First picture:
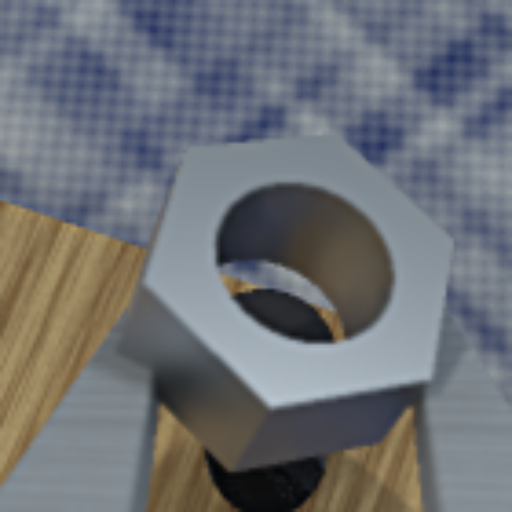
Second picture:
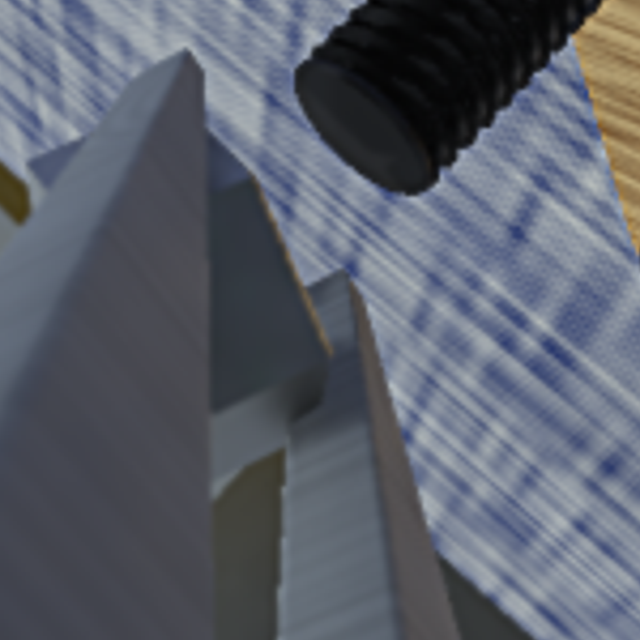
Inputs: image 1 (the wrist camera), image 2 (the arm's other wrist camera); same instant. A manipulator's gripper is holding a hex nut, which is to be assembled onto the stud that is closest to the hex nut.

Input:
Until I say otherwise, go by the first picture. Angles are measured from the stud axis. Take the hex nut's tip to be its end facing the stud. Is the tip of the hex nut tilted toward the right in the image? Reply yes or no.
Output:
no
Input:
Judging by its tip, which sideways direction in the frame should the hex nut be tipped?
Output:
Right
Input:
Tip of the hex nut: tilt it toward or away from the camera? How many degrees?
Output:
Away, 11°
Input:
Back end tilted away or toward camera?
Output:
away
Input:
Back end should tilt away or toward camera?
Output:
toward
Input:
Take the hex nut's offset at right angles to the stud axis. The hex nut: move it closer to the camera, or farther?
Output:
Farther
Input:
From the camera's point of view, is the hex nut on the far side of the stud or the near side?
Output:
The near side
